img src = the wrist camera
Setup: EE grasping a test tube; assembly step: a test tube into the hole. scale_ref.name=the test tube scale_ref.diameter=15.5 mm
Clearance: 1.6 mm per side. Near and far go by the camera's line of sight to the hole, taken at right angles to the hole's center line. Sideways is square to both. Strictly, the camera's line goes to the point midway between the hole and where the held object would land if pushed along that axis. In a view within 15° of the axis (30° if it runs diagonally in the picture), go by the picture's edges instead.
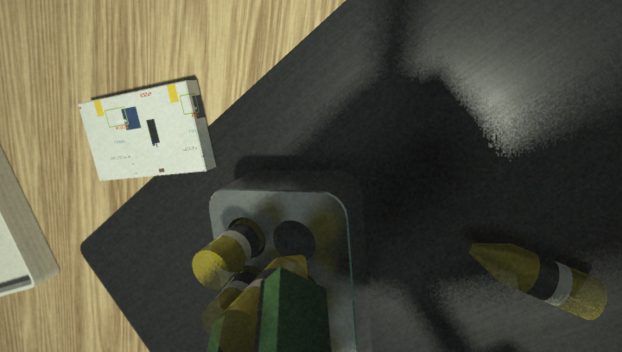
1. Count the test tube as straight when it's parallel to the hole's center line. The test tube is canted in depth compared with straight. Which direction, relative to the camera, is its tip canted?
Away from the camera
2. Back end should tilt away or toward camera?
away
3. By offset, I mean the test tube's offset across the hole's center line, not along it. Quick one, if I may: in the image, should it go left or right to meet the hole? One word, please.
left
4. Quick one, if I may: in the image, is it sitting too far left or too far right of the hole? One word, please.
right
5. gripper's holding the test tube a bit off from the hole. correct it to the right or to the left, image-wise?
to the left
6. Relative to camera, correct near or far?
Near
